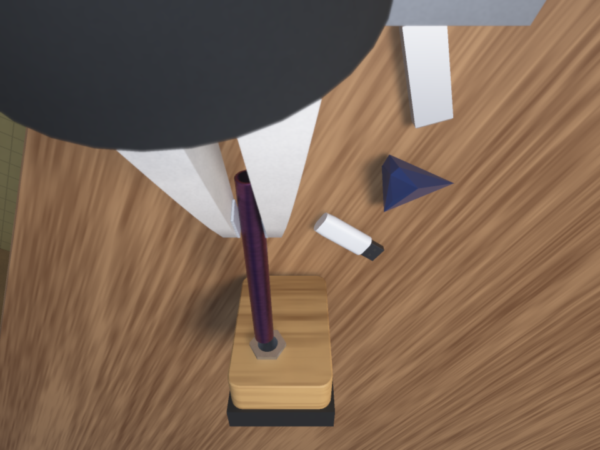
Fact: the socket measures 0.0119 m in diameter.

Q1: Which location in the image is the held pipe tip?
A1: (264, 335)
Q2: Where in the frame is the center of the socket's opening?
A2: (267, 343)
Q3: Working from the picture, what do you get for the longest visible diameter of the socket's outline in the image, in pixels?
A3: 20 px
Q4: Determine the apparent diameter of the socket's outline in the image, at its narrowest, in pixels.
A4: 17 px
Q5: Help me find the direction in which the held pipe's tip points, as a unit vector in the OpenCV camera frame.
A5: [0.00, 0.76, 0.65]
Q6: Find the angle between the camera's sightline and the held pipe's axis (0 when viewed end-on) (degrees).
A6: 34 degrees
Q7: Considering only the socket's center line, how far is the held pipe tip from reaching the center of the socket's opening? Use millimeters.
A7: 22.9 mm
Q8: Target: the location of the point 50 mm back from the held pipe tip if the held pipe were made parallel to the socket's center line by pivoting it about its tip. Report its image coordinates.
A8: (258, 266)
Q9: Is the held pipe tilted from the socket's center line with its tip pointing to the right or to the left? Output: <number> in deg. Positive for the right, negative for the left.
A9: 0
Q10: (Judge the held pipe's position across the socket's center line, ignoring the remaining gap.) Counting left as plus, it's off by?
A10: 1.5 mm
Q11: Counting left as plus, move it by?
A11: -1.5 mm
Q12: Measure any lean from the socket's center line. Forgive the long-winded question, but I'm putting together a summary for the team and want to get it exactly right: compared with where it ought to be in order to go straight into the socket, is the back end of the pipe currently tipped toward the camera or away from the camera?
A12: Toward
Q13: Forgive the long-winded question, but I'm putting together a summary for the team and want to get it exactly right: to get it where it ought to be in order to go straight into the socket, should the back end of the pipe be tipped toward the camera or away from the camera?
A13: Away
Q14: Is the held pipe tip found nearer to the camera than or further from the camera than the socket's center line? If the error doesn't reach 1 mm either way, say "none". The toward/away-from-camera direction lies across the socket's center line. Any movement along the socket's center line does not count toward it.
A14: Nearer
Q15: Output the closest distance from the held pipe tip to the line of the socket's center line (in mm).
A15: 11.4 mm
